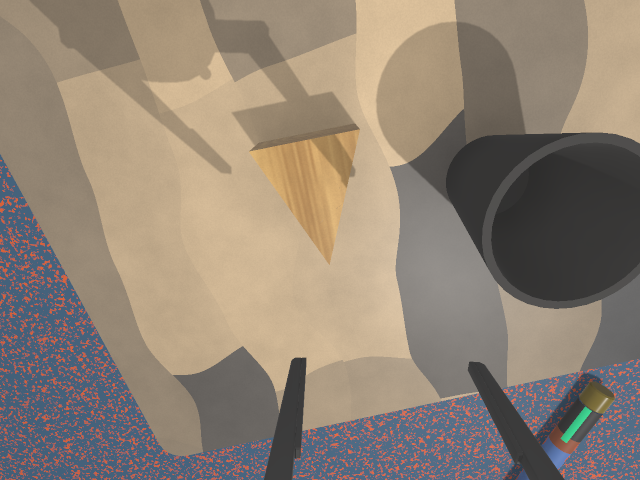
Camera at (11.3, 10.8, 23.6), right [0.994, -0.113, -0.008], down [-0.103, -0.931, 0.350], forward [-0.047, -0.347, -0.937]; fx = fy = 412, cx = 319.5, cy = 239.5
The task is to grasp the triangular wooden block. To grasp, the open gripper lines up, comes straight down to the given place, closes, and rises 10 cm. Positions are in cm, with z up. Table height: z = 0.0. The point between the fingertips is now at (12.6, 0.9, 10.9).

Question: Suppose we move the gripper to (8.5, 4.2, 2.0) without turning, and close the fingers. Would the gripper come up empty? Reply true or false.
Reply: false
